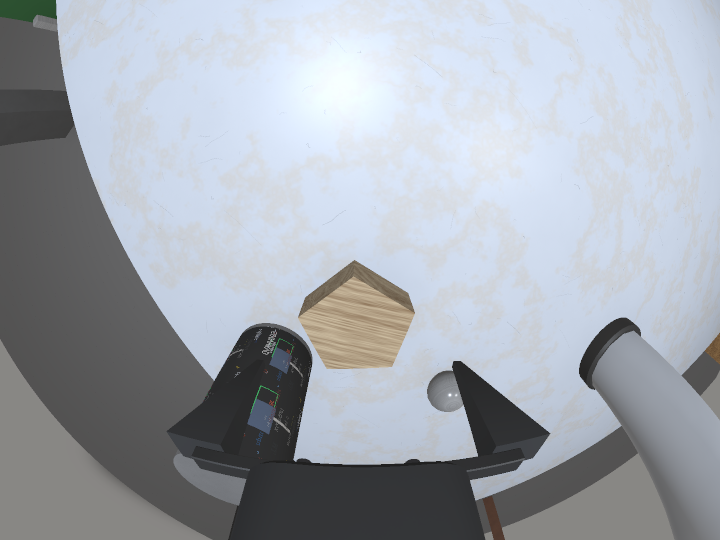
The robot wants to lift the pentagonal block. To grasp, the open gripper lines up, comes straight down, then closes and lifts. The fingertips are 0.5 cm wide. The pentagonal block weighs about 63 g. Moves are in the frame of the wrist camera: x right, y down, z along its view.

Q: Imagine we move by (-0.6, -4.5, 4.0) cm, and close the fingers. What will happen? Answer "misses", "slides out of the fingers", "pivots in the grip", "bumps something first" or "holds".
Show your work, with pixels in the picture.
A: Open fingertips: (273, 275) and (426, 276)
Their height above the table: 1.7 cm
Way in: clear.
The fingers overlap it by 1.1 cm from their tips.
They meet a corner or a slope.
That's too steep for friction to hold.
Answer: slides out of the fingers

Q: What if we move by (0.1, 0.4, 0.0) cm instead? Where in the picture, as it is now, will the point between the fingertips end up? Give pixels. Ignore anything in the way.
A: (360, 373)

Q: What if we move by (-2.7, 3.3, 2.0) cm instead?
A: (315, 404)

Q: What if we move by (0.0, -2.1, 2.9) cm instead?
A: (358, 316)

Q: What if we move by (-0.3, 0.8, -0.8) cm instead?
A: (352, 387)

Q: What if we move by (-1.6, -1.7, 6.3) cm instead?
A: (336, 314)

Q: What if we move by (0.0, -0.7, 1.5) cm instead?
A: (358, 345)

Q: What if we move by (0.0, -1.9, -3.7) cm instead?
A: (358, 351)
